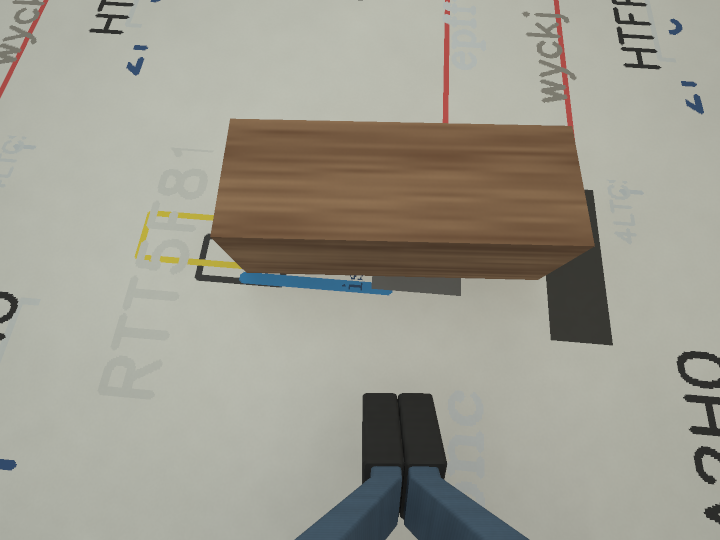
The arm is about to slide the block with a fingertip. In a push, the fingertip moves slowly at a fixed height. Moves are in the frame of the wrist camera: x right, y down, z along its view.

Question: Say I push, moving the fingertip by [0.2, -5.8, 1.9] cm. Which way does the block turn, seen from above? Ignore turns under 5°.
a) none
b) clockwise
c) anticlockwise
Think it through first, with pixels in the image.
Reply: The push goes from [395, 421] to [394, 224].
In the image, it goes mostly up.
The center of mass is at [395, 205]. Projected to the push's height, it's at [394, 210].
The push's line passes through the center of mass.
Pushing up, through the center of mass, slides it with almost no turn.
Answer: a
